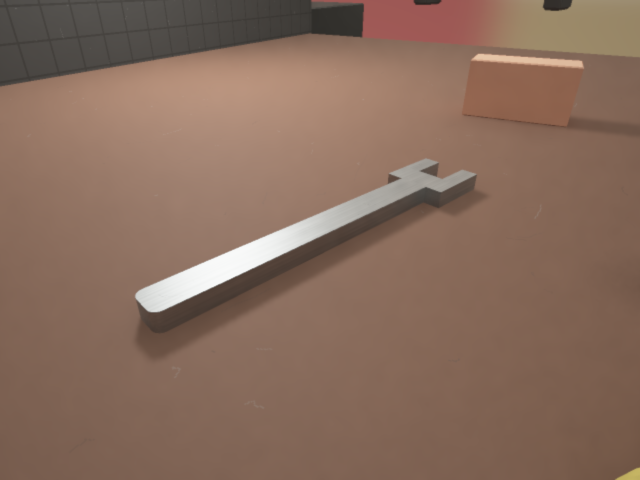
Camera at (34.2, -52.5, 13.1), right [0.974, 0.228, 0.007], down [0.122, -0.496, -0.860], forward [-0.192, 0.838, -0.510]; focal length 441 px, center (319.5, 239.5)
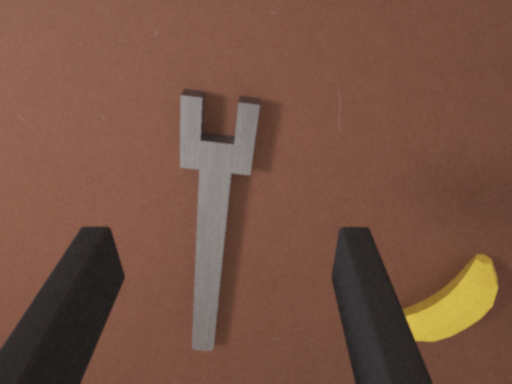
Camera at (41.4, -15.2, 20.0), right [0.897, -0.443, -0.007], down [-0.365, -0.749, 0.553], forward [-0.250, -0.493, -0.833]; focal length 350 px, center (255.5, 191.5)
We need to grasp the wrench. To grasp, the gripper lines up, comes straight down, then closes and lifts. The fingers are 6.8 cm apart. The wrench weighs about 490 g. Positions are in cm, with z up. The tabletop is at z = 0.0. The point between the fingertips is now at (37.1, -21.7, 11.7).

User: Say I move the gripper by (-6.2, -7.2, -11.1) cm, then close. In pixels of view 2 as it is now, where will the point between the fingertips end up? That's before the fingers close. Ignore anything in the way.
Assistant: (211, 238)

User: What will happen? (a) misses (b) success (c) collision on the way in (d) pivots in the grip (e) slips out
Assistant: b
